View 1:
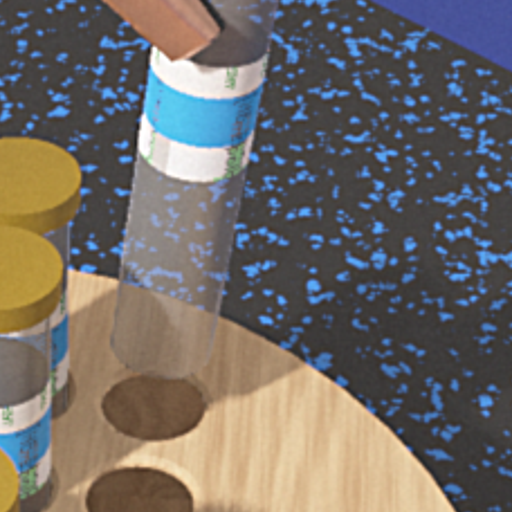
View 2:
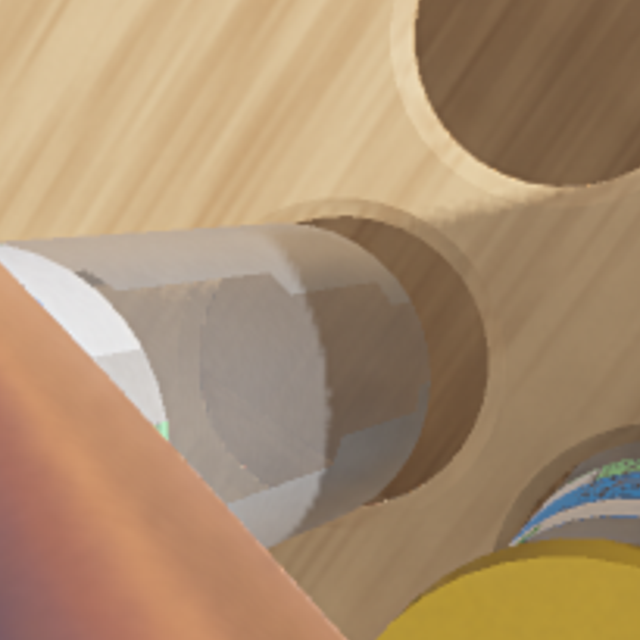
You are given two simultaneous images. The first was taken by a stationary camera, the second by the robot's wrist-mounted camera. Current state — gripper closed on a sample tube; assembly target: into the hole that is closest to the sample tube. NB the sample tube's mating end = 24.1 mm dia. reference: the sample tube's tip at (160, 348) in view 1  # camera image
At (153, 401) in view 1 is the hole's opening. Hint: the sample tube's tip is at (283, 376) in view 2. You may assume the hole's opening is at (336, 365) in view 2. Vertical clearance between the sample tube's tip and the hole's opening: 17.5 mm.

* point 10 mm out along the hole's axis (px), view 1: (155, 370)
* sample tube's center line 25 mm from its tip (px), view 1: (174, 265)
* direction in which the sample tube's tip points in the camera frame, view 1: [-0.10, 0.76, 0.65]
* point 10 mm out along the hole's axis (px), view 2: (311, 378)
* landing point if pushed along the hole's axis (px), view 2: (330, 353)
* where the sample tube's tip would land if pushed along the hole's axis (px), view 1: (157, 403)
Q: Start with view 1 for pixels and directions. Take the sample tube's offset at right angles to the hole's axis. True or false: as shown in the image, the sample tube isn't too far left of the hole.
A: True
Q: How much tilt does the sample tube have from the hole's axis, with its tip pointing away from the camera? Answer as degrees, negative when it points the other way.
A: -1
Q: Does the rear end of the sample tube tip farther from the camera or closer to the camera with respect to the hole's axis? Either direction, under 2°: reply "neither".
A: neither
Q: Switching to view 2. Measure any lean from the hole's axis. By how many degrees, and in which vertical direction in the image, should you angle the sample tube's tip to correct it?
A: 2° up
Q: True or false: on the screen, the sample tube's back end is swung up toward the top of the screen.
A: True
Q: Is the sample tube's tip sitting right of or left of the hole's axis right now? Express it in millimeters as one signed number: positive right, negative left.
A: -1
